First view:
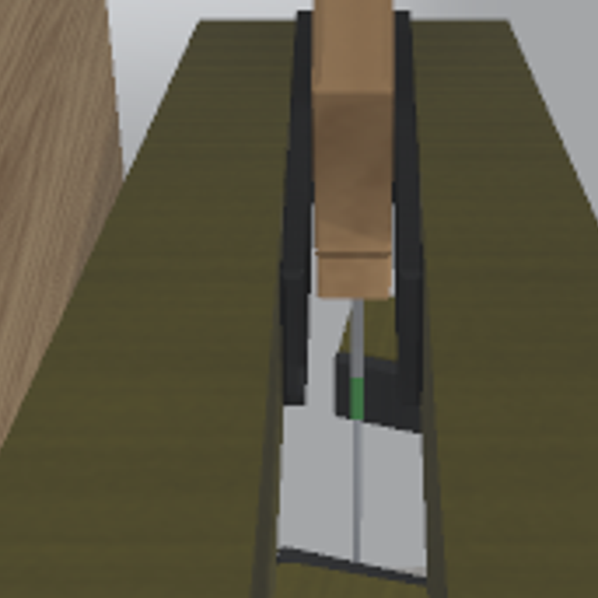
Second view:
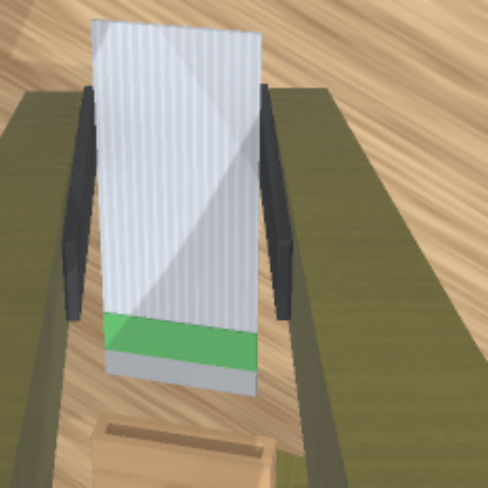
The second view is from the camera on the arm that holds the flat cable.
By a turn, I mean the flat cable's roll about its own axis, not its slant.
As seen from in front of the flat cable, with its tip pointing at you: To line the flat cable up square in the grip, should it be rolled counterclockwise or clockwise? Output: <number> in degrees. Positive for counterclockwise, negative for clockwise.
-13
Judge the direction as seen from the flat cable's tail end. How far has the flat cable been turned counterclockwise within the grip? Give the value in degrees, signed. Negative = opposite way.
-13
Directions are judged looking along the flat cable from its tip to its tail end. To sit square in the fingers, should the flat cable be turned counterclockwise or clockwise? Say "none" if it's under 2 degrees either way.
Clockwise
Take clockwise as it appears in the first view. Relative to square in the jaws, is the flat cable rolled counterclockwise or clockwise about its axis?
Counterclockwise
